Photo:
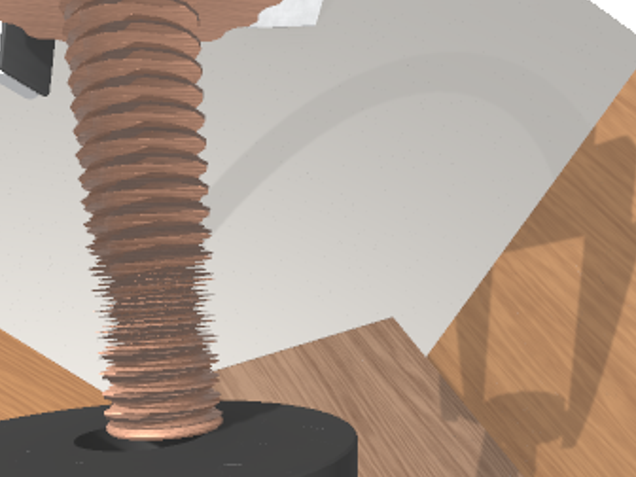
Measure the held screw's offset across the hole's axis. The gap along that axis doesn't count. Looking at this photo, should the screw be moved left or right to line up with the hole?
It should be moved left.
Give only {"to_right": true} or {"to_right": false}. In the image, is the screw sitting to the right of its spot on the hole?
{"to_right": true}
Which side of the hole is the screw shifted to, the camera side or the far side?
The far side, 3.5 mm.
